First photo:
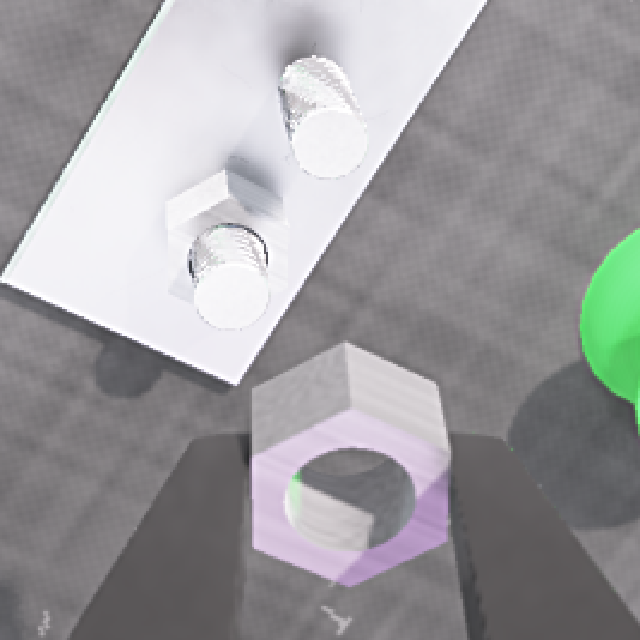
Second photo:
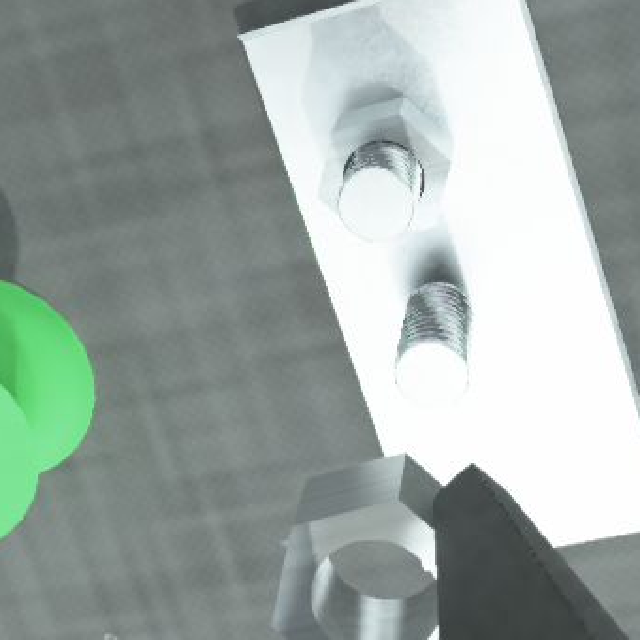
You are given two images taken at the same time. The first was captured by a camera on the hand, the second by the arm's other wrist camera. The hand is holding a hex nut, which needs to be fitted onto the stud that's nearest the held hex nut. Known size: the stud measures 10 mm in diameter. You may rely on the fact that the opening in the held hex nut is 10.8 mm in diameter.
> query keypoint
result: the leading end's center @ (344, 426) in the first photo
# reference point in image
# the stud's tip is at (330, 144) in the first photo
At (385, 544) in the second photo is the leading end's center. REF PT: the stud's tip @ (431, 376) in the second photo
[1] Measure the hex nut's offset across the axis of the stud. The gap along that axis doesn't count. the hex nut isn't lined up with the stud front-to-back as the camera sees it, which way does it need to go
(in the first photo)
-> forward, toward the camera

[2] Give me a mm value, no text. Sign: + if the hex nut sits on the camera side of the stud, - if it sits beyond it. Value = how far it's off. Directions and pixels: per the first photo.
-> -5.0

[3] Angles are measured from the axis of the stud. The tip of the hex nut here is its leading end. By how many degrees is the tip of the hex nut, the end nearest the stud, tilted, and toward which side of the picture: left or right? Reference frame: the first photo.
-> 6° to the right

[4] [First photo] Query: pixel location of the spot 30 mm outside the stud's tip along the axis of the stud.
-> (373, 273)

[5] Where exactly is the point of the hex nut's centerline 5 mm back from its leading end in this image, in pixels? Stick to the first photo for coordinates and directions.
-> (347, 468)

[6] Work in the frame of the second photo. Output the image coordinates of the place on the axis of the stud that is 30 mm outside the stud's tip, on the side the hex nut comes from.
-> (413, 524)

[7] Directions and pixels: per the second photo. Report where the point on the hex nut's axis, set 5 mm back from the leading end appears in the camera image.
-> (379, 576)

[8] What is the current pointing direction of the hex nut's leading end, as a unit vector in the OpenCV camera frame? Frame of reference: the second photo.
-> [0.12, -0.16, 0.98]

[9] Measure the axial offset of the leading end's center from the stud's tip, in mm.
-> 44.2

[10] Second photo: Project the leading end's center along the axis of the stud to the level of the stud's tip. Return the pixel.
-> (420, 318)

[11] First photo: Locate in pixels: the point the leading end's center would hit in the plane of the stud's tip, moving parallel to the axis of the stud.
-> (290, 194)

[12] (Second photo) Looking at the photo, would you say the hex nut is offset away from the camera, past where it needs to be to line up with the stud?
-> No

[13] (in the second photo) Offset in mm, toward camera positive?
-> 7.8 mm

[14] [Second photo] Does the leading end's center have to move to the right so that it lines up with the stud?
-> Yes

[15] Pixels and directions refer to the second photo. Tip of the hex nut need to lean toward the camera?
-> Yes

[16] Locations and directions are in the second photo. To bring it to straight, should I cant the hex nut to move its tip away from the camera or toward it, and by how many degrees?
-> Tip toward the camera, 6°
